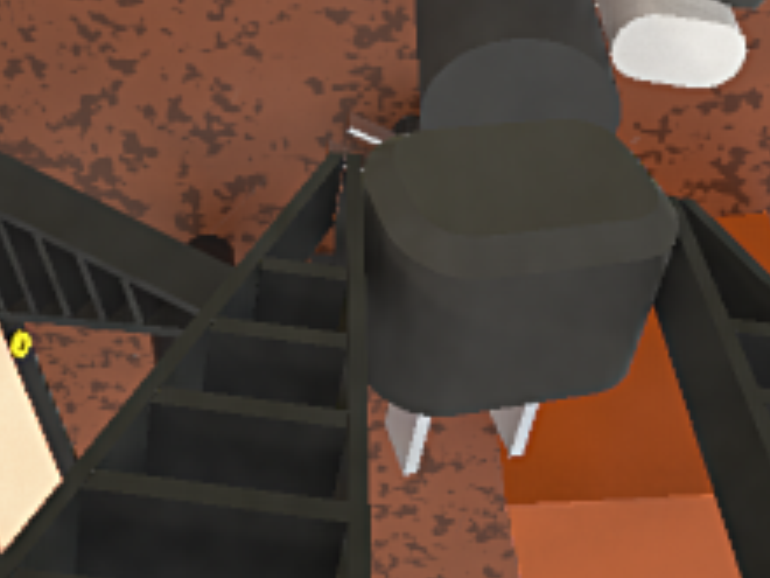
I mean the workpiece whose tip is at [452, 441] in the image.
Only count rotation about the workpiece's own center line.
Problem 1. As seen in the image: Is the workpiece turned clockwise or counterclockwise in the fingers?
Counterclockwise
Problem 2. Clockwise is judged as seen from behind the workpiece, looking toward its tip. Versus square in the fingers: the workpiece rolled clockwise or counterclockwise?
Counterclockwise
